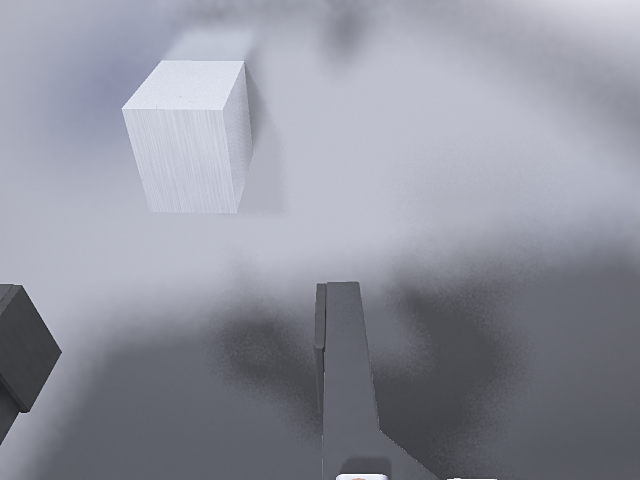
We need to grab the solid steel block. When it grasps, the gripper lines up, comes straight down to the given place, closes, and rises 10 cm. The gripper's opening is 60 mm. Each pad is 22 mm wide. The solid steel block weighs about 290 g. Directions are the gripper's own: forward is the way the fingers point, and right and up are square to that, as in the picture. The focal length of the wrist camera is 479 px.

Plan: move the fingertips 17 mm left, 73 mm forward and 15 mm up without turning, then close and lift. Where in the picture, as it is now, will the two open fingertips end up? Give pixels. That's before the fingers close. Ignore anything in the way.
[82, 113] and [270, 109]

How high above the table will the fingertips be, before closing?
19 mm

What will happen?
It's held firmly, and lifts cleanly.
